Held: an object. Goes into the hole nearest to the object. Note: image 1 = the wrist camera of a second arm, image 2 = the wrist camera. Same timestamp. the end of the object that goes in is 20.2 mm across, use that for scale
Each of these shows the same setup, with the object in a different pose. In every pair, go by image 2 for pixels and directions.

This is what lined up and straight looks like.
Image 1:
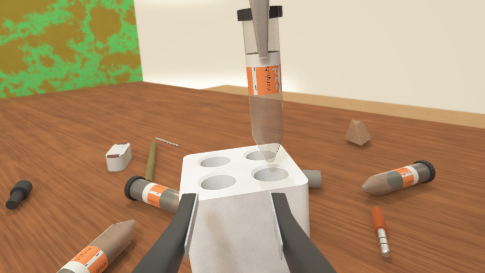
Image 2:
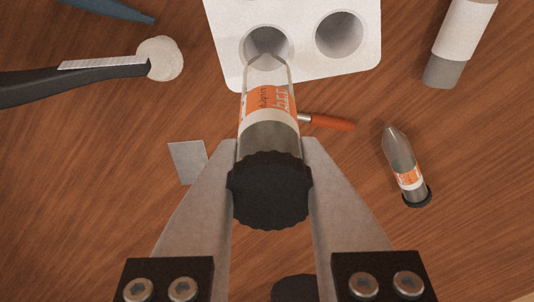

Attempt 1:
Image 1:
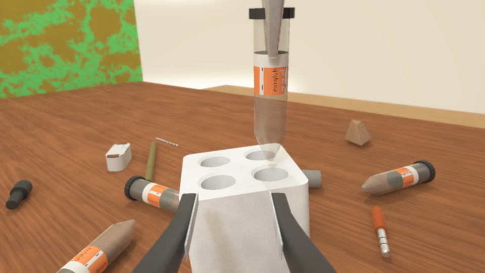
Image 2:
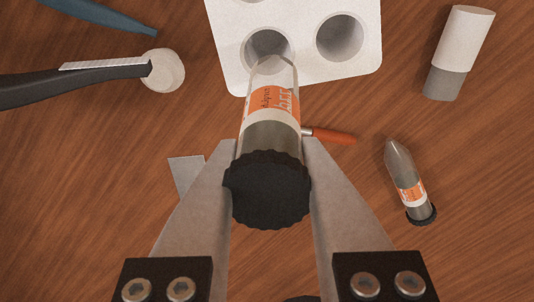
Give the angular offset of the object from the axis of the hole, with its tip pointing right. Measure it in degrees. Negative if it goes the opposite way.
+3.3
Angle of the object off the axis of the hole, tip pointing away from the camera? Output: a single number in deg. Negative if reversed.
-4.1
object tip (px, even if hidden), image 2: (275, 59)
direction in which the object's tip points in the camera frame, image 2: [0.04, -0.60, 0.80]

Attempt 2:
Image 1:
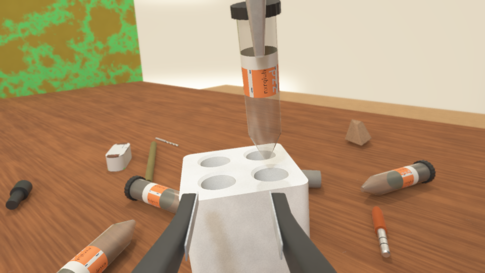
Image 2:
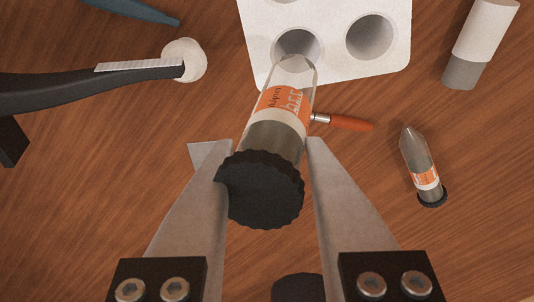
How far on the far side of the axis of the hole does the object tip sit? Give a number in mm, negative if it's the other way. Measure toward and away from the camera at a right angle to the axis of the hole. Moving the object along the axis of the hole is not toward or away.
-2.0
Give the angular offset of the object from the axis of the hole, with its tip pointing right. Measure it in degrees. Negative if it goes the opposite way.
+11.5
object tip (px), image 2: (299, 59)
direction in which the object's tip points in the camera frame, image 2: [0.19, -0.59, 0.78]

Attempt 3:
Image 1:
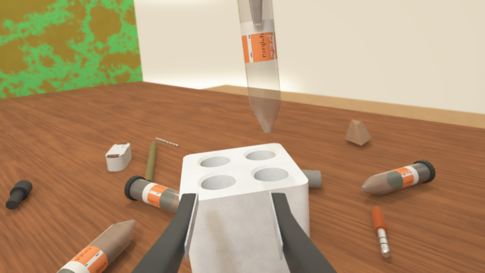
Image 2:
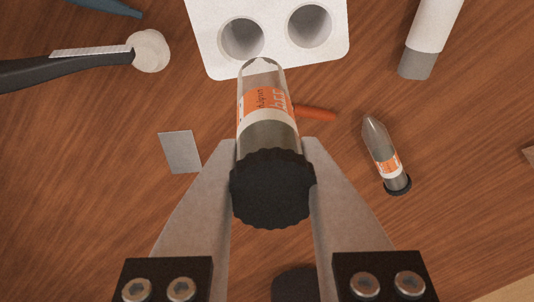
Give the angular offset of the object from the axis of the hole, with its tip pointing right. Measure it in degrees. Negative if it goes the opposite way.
-2.4
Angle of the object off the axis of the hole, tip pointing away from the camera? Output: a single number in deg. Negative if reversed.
+2.1
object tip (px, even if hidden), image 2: (259, 62)
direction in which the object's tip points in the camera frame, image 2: [-0.06, -0.58, 0.81]

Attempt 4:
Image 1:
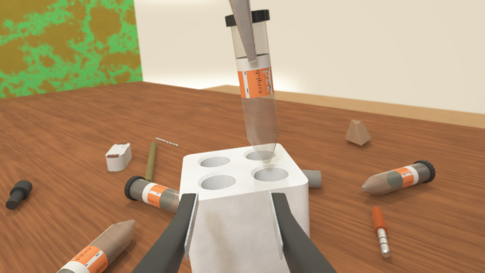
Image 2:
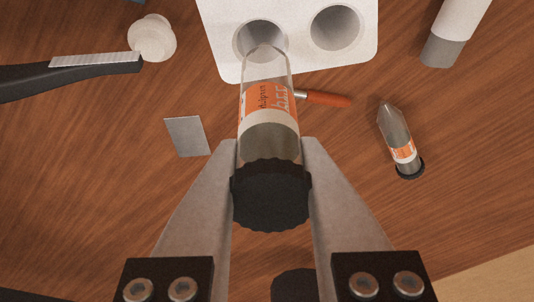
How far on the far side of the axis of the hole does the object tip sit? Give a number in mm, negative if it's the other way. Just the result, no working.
-2.2
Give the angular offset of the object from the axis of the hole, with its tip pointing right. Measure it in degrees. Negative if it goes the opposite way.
-0.4
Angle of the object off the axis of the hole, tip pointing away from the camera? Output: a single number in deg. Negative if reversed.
+3.1
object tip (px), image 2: (265, 47)
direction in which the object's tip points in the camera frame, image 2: [-0.02, -0.67, 0.74]

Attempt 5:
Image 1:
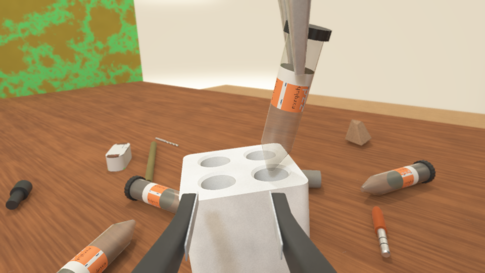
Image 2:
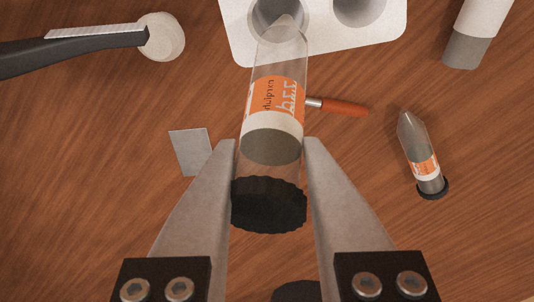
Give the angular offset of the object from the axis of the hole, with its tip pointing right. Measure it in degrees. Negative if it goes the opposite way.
+9.1
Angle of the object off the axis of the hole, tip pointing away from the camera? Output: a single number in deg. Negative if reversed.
-15.5
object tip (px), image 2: (286, 18)
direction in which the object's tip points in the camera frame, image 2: [0.10, -0.81, 0.58]
